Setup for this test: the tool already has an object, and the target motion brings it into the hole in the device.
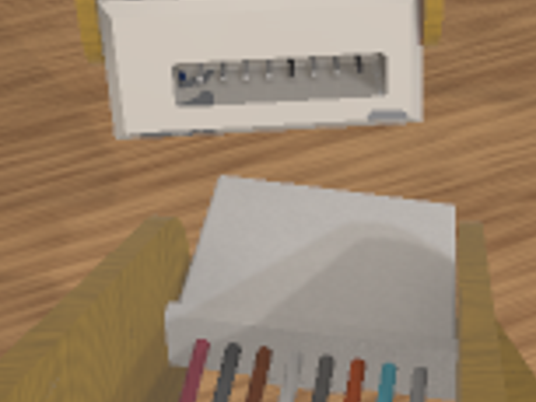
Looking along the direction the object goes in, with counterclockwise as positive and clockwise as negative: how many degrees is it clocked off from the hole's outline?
-7°

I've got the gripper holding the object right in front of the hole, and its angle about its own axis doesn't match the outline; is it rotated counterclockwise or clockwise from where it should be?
It's rotated 7° clockwise from where it should be.

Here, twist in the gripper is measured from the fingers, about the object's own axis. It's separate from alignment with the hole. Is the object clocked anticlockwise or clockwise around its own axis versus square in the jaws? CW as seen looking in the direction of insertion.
Clockwise

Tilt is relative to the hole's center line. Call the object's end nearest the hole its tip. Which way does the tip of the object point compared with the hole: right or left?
Right

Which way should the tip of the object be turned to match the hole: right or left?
Left

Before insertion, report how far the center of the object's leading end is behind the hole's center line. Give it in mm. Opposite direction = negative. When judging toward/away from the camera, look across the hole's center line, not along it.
+3.9

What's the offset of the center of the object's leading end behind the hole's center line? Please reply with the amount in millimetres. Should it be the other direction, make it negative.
+3.9
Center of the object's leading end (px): (335, 209)
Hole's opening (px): (281, 80)
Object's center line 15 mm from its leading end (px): (323, 284)
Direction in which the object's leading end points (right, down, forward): [0.06, -0.52, 0.85]
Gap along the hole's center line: 27.4 mm
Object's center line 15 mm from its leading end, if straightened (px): (346, 283)
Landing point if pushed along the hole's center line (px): (320, 102)
